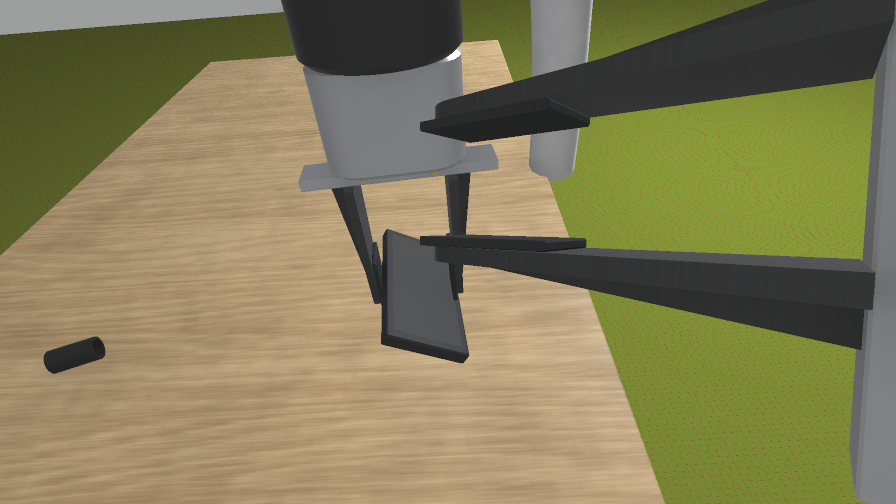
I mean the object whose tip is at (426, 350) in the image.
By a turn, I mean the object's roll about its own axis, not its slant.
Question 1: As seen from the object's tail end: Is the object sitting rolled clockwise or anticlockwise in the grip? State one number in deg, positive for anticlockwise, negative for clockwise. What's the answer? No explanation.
31
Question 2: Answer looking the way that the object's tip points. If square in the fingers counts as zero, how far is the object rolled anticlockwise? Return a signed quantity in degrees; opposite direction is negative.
31
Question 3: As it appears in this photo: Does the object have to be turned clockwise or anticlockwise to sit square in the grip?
anticlockwise
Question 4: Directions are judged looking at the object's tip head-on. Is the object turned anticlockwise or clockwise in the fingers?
clockwise
